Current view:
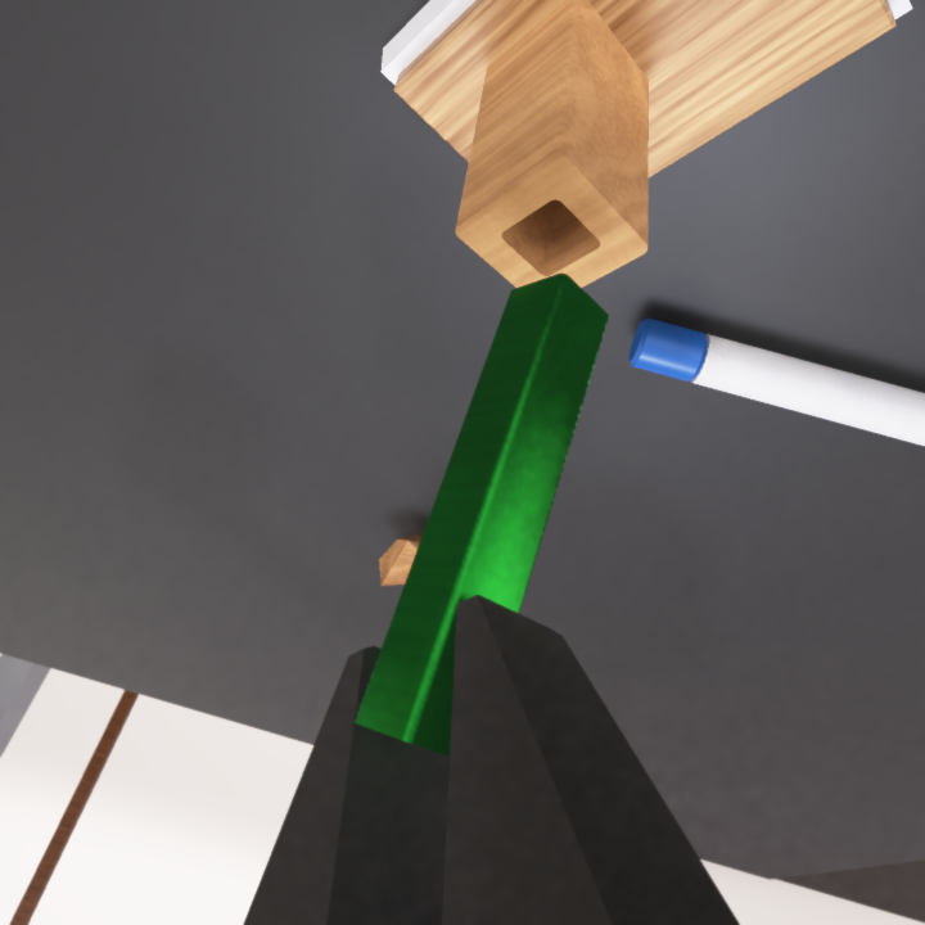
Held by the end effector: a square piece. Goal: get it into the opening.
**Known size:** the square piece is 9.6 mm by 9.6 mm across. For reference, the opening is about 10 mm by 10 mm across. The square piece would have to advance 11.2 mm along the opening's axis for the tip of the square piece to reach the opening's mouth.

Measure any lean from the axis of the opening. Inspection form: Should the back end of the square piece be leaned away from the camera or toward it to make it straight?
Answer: The back end should be leaned 9° toward the camera.
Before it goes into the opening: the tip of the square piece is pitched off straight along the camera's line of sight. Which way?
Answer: Toward the lens
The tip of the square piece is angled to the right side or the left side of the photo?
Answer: It is angled to the right side.
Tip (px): [559, 304]
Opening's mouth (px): [550, 240]
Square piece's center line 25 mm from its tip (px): [500, 481]
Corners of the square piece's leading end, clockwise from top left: [507, 290], [564, 271], [612, 317], [555, 332]
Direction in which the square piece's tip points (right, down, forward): [0.31, -0.89, 0.34]
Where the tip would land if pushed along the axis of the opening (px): [564, 242]
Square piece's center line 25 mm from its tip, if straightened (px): [544, 474]
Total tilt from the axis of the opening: 14°
